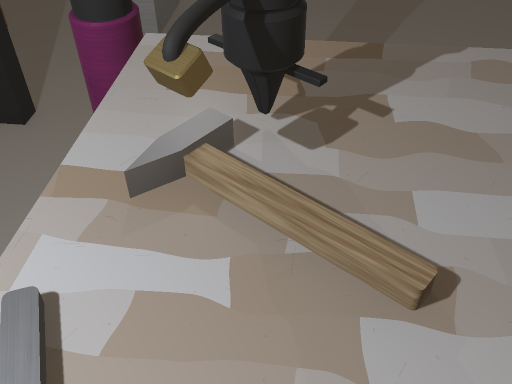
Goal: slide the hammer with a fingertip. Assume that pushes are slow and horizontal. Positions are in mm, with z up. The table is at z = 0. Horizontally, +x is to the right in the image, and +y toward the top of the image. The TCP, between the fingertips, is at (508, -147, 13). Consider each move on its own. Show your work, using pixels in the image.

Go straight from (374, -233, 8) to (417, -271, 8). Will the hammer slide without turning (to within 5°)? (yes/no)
Center of mass: (198, 154)
Path: (106, 174) to (150, 203)
Looking along the push, its line passes 65 mm right of the center of mass.
Pushing on the right turns it counterclockwise.
Answer: no

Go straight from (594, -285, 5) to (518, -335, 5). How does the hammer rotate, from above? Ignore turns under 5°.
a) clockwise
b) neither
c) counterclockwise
Center of mass: (198, 154)
Path: (376, 217) to (281, 268)
Looking along the push, its line passes 138 mm left of the center of mass.
Pushing on the left turns it clockwise.
Answer: a
